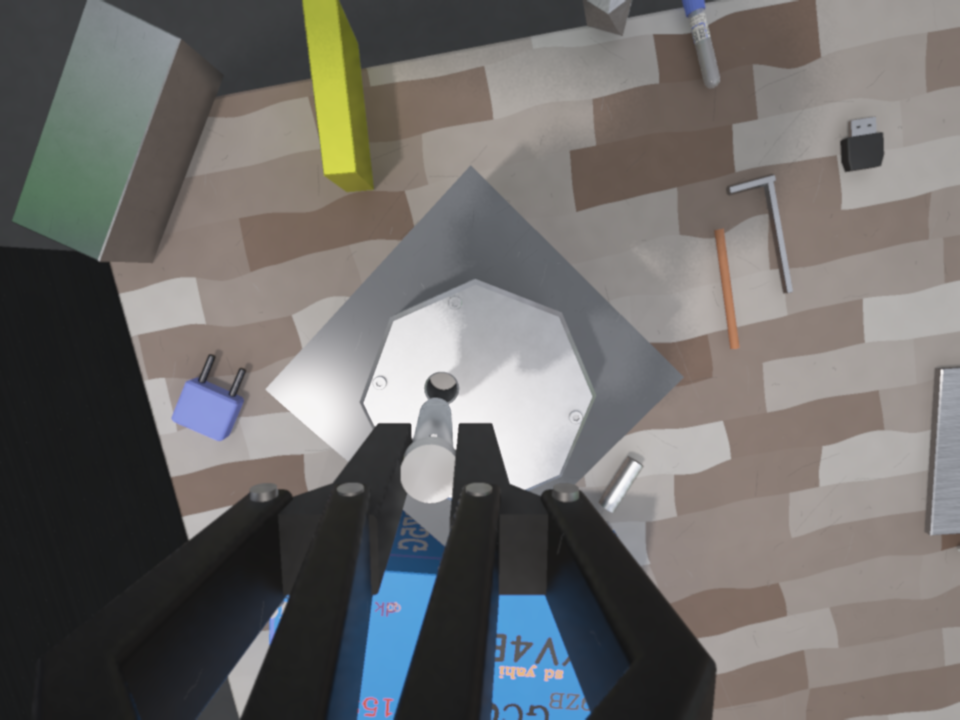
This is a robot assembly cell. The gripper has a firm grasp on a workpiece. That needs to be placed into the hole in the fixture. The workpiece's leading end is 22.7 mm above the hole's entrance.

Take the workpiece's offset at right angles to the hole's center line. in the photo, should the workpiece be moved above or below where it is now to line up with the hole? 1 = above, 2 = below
1
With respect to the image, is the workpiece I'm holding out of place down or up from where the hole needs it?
down
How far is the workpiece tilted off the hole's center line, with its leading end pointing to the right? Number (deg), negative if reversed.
-2
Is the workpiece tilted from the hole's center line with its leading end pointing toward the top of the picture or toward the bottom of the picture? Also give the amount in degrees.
down, 2 deg
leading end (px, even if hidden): [435, 413]
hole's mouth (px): [441, 388]
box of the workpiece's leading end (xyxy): [420, 399, 450, 428]
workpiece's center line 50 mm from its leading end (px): [431, 457]
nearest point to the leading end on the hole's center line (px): [439, 402]
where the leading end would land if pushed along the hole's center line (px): [438, 399]
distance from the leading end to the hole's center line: 4.1 mm
